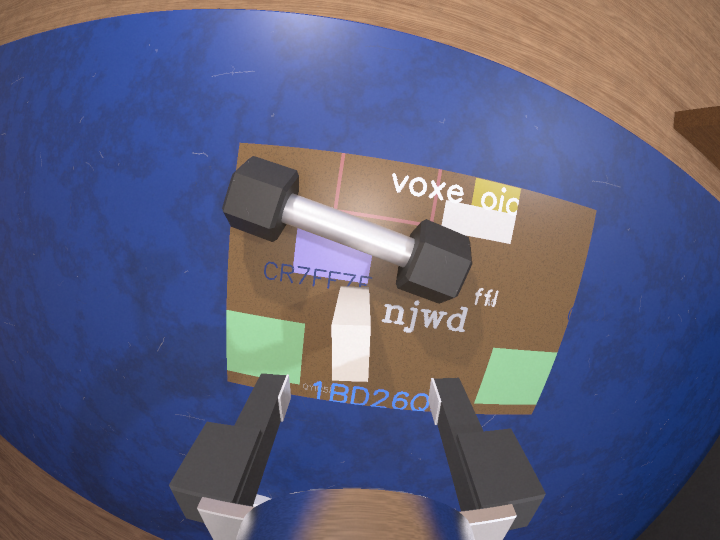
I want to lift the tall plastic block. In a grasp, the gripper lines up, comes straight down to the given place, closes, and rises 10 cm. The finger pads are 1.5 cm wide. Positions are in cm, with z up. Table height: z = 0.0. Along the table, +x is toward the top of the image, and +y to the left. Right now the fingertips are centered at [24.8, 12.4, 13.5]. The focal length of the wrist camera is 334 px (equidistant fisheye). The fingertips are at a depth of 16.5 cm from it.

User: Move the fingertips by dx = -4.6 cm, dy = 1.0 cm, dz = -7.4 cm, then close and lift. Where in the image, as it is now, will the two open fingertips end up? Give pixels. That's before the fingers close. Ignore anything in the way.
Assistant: [302, 381] and [395, 383]

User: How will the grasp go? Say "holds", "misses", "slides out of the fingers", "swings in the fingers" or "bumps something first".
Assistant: misses

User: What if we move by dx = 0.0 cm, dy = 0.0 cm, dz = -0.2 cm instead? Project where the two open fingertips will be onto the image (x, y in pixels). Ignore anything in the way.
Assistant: [290, 384] and [429, 387]

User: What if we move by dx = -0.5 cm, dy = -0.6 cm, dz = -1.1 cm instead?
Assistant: [305, 382] and [436, 384]
